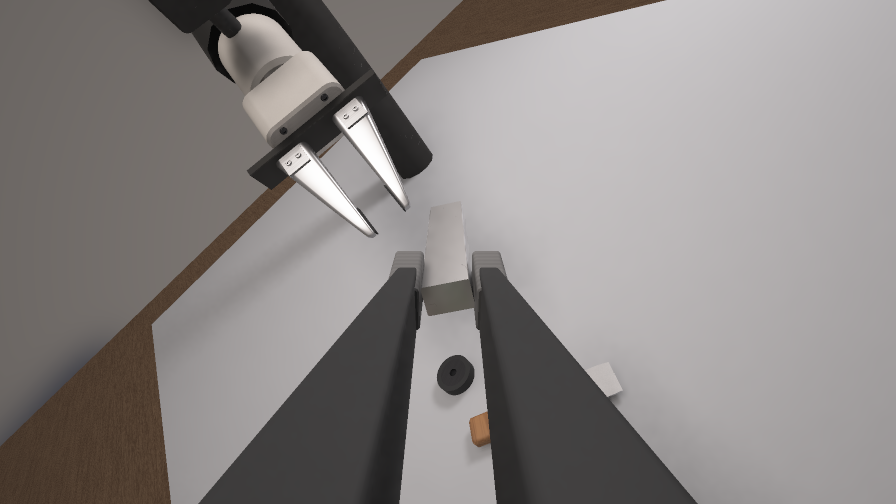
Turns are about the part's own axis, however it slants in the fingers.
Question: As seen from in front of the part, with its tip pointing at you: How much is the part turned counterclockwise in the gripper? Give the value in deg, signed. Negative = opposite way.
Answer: -13
